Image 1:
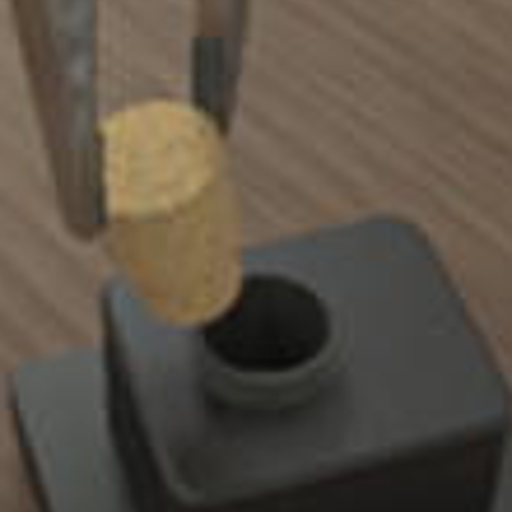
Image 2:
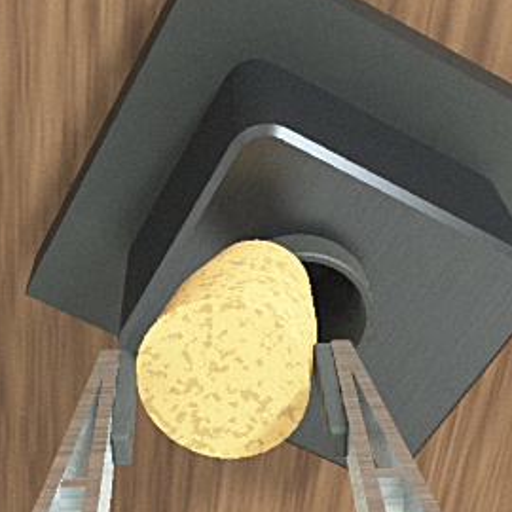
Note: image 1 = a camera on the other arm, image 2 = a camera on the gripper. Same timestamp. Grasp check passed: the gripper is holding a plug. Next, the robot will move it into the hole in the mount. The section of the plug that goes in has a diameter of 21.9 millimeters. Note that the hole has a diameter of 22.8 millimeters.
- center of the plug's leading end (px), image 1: (190, 285)
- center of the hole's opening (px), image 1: (264, 323)
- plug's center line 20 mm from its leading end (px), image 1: (164, 210)
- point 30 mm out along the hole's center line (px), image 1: (270, 200)
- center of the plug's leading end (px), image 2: (257, 289)
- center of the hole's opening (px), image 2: (298, 321)
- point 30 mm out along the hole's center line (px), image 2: (315, 423)
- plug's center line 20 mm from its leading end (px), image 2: (237, 341)
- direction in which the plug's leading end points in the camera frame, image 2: [0.23, -0.41, 0.88]
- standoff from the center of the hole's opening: 7.9 mm
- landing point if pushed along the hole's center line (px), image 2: (255, 267)
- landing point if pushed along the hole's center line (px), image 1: (190, 316)
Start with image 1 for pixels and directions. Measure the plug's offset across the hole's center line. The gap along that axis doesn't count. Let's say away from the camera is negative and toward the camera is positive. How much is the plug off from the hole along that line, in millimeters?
-1.2 mm
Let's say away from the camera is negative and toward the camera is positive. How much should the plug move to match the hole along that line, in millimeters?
+1.2 mm
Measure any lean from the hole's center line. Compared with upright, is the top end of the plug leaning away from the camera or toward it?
toward
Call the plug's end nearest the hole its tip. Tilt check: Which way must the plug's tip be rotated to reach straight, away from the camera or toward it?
The tip must be rotated 4° toward the camera.
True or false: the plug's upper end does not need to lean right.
false
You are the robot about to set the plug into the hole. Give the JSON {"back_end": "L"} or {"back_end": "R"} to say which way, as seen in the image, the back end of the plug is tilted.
{"back_end": "L"}
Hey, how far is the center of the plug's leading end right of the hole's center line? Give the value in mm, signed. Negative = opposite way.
-12.7
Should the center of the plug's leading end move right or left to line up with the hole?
right
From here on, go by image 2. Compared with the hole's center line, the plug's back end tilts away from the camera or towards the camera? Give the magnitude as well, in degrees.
towards, 8 deg
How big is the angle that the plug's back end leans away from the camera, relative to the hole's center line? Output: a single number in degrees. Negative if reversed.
-8
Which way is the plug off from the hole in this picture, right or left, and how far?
Left, 5.9 mm
